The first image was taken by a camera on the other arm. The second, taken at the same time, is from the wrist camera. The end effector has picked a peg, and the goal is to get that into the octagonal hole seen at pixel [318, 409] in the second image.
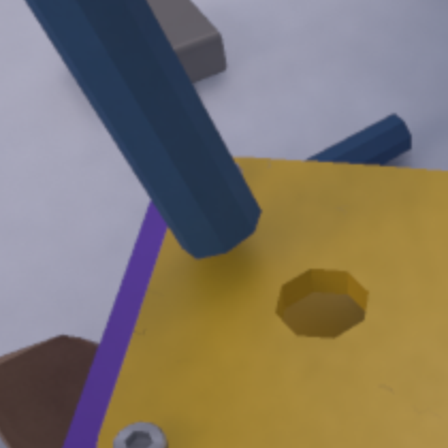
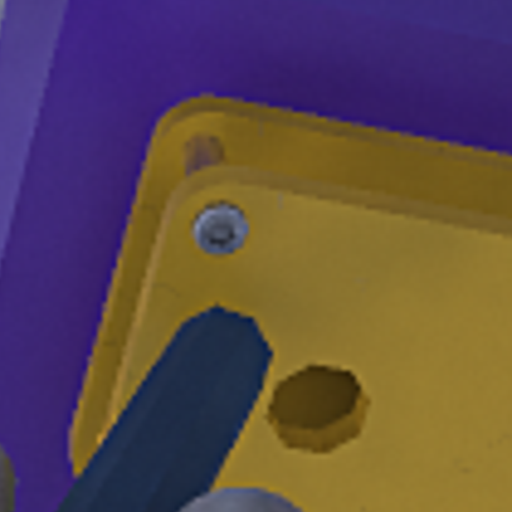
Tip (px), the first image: (221, 229)
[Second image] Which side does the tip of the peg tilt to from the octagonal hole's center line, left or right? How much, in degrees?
Right, 15°
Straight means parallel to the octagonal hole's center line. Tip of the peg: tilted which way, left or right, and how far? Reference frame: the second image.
15° to the right
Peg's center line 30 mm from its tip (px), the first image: (97, 19)
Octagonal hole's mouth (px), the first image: (322, 302)
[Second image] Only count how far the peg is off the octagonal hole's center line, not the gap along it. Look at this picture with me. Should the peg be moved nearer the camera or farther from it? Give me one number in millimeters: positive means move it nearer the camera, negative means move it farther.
-12.7 mm
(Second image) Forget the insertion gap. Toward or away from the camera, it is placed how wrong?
Too much toward the camera
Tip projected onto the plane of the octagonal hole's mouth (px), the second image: (218, 334)
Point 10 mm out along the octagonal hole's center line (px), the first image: (316, 247)
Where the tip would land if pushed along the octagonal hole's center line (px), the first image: (226, 253)
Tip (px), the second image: (222, 355)
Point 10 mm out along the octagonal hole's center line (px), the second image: (332, 460)
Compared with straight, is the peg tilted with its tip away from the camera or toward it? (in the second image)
It's tilted with its tip away from the camera.
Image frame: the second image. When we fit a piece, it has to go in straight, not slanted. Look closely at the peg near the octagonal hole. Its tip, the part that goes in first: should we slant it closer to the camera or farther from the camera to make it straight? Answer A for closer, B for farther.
A
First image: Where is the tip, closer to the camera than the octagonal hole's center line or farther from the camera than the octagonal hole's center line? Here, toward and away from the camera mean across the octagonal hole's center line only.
Farther
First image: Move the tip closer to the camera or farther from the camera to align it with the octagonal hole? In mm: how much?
Closer, 10.9 mm
